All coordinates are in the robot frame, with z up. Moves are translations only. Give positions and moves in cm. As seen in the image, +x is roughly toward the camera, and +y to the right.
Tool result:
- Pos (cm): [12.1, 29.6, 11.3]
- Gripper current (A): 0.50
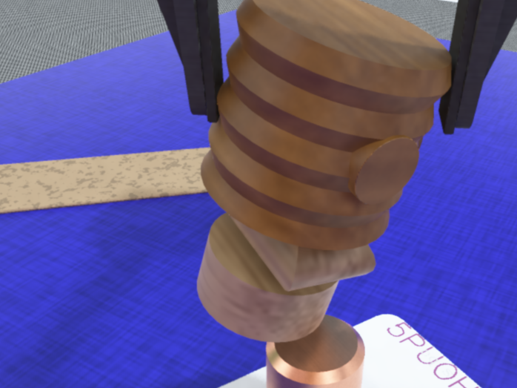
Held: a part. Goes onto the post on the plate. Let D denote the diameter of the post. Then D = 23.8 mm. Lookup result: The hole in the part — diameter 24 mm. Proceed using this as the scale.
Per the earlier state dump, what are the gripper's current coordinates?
[12.1, 29.6, 11.3]
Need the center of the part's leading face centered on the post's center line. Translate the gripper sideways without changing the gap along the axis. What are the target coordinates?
[12.9, 30.9, 11.3]
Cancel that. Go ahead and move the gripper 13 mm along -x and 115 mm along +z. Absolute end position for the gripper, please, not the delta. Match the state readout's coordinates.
[10.8, 29.6, 22.8]
